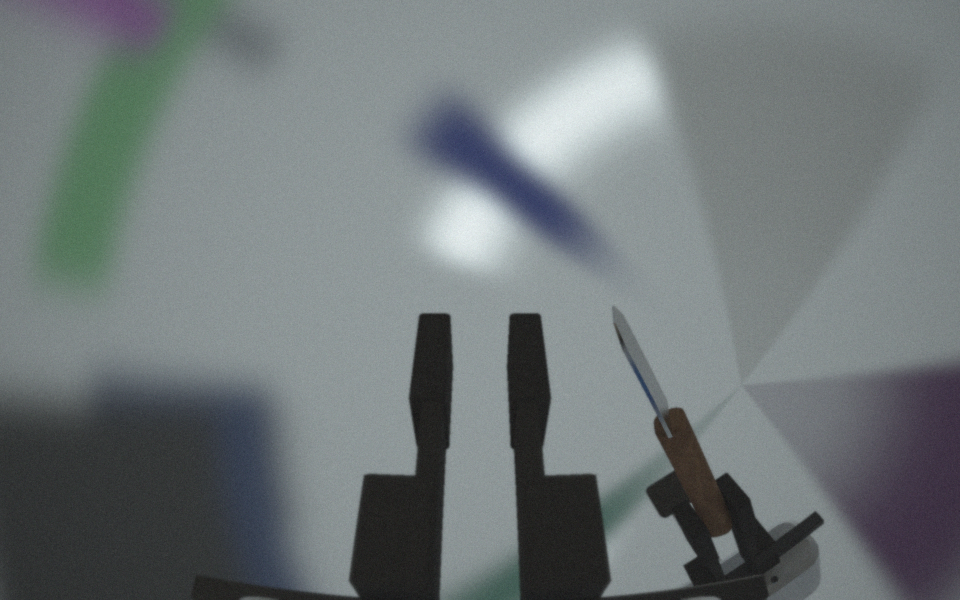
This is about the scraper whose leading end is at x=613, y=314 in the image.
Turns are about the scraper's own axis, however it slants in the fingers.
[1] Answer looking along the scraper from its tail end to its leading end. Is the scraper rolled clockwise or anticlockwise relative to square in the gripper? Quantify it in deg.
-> anticlockwise, 22°
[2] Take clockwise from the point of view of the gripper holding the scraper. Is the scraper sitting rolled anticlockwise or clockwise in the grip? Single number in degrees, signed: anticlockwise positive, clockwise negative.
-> 22
